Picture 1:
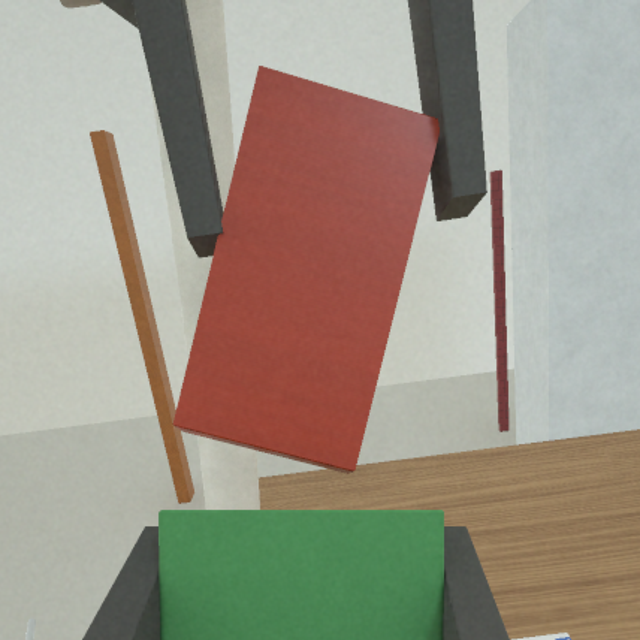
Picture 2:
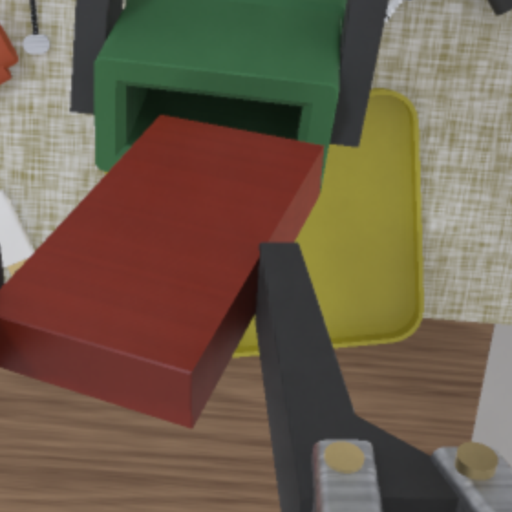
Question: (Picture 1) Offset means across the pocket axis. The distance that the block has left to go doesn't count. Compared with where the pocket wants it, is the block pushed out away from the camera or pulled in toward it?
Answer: Pulled in
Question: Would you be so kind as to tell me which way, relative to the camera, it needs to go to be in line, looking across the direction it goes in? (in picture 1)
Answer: Away from the camera
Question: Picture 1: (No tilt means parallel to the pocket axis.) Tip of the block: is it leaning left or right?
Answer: Left.
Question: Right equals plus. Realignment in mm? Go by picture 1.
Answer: 7.8 mm
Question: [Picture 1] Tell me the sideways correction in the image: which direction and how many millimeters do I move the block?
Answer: Right, 7.8 mm
